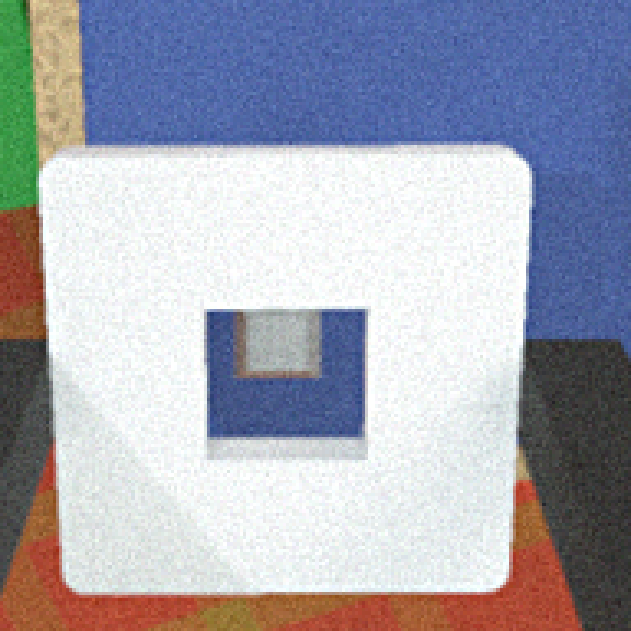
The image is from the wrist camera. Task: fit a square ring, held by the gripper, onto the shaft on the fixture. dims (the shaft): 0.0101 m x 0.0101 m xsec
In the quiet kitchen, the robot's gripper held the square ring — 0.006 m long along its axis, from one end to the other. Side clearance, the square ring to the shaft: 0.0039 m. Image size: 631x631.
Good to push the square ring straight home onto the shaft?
No. Swing the square ring's tail end 3° farther from the camera, pivoting on its leading end. Then slide it straight on.
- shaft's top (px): (277,343)
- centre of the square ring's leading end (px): (285,365)
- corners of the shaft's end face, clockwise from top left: (247,316), (307,316), (306,370), (248,370)
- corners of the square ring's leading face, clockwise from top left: (48,145), (521,144), (498,563), (72,565)
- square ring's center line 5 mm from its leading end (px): (286,382)
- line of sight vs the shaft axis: 23°
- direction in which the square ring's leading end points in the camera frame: [-0.01, -0.29, 0.96]
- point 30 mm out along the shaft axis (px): (277,470)
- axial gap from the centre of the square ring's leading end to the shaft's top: 5.2 mm
